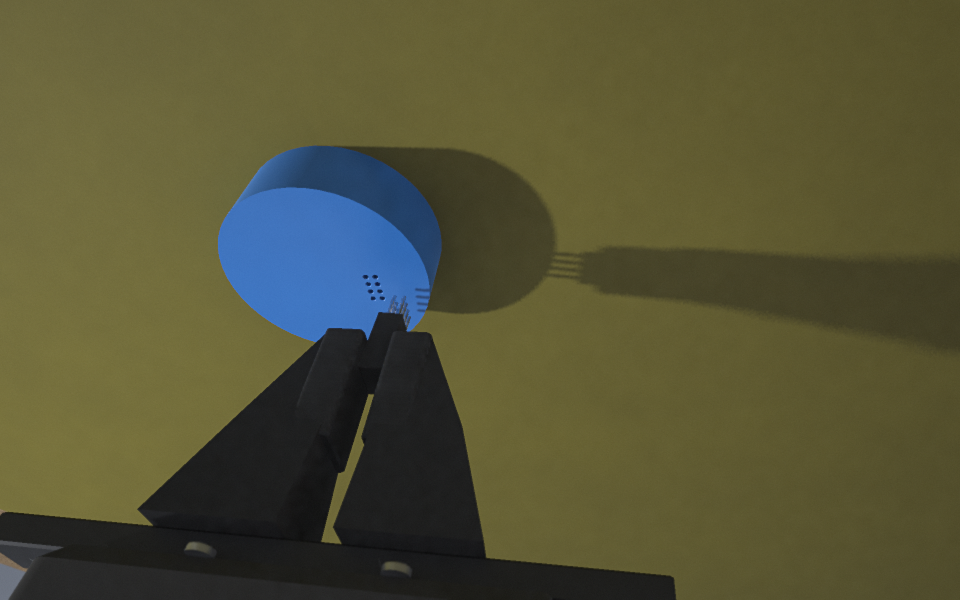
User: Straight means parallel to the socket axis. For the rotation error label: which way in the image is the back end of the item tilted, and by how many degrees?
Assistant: Left, 2.0°

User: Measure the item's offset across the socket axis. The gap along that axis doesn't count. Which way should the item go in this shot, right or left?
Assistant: It should go left.

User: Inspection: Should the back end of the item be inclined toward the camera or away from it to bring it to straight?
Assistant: The back end should be inclined 3.0° toward the camera.
